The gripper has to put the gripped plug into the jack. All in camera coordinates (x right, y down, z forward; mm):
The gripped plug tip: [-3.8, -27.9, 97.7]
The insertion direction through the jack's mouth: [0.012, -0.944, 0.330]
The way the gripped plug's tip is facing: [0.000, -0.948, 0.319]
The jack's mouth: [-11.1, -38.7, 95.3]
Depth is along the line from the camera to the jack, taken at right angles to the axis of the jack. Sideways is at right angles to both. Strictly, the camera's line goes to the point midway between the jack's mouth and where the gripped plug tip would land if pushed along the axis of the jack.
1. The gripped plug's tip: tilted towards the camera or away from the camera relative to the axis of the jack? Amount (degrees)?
Towards, 1°

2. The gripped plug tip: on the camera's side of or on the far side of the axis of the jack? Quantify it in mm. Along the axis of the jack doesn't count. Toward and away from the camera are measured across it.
Far side, 5.0 mm

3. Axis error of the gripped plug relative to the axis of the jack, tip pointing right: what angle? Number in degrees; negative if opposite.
-1

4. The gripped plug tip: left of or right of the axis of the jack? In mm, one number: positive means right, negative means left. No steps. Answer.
+8.0
